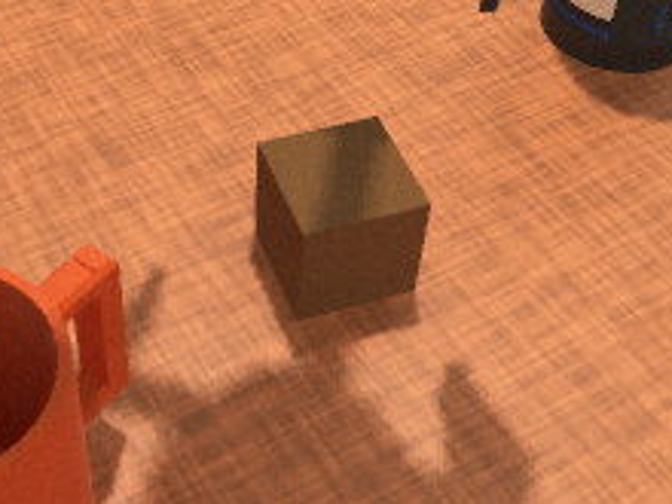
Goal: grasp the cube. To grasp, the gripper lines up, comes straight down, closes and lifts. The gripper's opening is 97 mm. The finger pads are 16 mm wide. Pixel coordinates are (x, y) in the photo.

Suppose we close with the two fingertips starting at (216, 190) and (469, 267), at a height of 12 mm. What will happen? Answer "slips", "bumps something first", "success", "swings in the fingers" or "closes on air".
success
